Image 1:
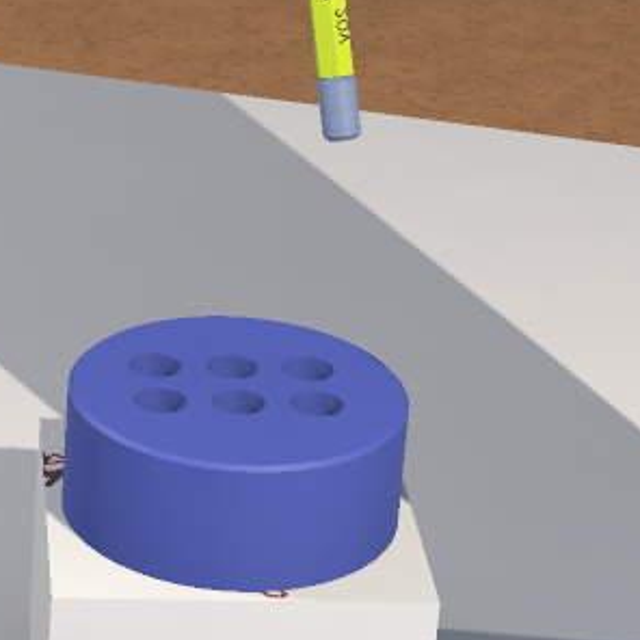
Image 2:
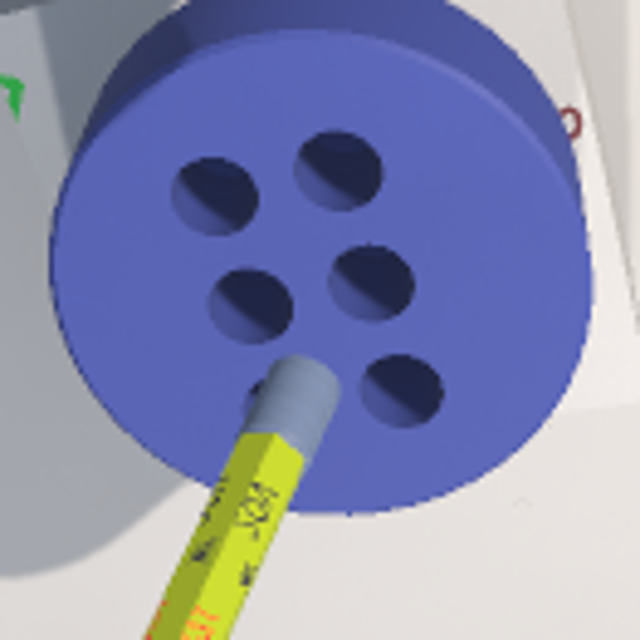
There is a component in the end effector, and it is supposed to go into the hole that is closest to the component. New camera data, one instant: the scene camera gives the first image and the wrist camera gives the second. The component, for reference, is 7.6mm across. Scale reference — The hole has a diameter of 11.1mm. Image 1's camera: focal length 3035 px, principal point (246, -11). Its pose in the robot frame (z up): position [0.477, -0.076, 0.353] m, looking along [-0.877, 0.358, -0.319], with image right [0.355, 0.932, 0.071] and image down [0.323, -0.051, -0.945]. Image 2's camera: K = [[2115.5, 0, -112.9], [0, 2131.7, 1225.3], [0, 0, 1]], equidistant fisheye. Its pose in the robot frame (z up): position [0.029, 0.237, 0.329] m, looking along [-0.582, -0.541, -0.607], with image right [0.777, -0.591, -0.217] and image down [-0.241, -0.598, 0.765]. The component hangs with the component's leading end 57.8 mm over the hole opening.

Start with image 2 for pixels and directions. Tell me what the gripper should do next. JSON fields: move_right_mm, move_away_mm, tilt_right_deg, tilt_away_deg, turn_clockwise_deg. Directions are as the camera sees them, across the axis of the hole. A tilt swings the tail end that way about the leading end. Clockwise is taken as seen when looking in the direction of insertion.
{"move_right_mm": 0.6, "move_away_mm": 0.4, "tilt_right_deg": 12, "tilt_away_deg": -15, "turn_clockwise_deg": 0}
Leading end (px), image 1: (342, 139)
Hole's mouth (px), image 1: (316, 403)
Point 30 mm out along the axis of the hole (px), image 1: (328, 268)
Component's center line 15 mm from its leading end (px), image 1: (334, 64)
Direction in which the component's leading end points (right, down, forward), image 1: [0.11, 0.99, 0.06]
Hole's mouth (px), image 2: (338, 171)
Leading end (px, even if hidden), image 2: (306, 378)
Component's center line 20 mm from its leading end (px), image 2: (246, 508)
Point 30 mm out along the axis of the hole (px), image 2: (326, 270)
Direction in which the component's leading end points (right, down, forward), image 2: [0.40, -0.84, 0.36]
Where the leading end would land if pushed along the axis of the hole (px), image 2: (333, 167)
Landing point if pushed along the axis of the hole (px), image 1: (319, 402)
